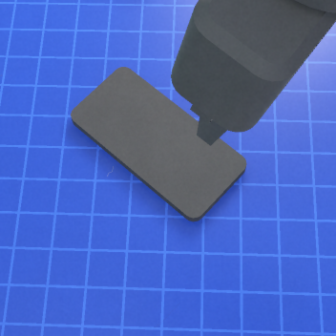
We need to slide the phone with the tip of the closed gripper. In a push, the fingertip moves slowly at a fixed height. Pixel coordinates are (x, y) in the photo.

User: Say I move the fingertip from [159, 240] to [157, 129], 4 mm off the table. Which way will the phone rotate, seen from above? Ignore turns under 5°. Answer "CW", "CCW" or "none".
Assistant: CCW
